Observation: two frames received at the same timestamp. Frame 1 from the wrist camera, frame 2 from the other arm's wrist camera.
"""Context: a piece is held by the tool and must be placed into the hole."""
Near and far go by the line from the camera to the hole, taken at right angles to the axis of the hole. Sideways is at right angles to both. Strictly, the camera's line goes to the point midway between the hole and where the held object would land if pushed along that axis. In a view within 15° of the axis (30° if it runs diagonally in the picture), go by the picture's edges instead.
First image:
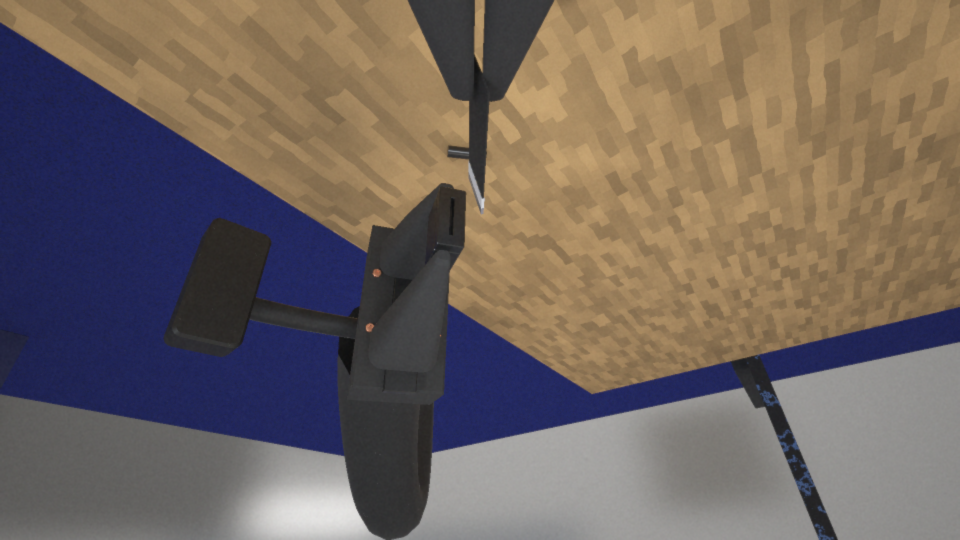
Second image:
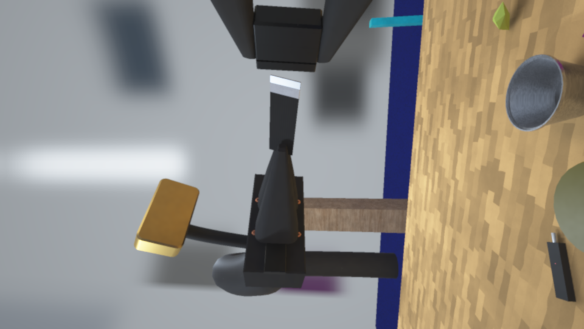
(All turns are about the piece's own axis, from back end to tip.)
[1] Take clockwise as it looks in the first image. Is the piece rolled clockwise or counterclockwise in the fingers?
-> counterclockwise
